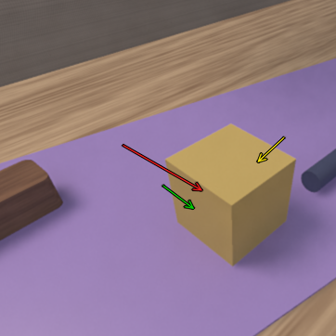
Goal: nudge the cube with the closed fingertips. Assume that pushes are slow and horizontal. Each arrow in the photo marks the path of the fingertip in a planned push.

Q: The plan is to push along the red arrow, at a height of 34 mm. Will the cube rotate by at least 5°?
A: Yes.
